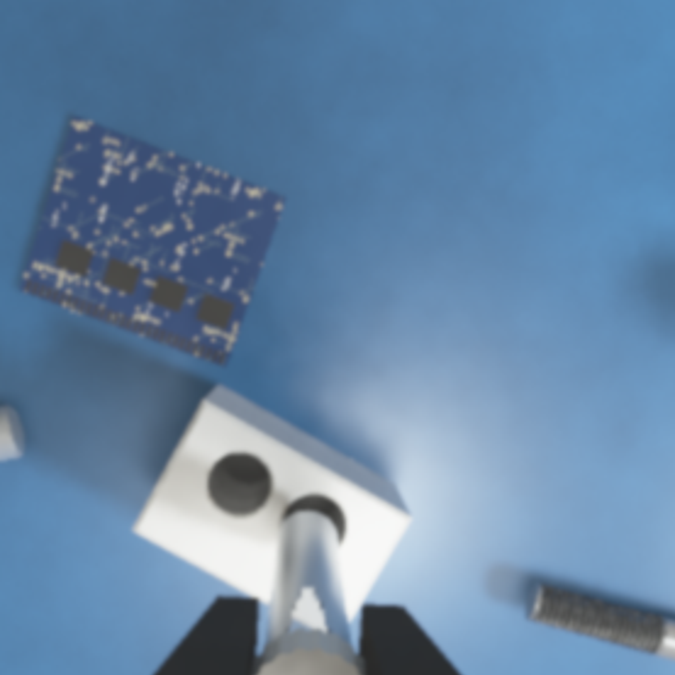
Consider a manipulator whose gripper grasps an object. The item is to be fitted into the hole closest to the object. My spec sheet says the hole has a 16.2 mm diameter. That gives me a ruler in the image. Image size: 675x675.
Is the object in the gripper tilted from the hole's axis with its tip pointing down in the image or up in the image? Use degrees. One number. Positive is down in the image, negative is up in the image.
0

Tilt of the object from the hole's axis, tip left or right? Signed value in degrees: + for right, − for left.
0

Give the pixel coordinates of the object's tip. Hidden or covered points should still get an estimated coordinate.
(307, 540)

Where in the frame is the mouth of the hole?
(313, 525)

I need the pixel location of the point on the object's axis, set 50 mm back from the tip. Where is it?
(307, 592)

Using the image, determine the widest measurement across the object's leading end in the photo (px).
54 px

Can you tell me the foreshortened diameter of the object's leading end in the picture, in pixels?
53 px

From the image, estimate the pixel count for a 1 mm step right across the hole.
4.0

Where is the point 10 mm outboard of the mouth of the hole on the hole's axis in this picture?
(314, 533)

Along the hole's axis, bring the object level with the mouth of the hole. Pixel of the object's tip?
(307, 531)
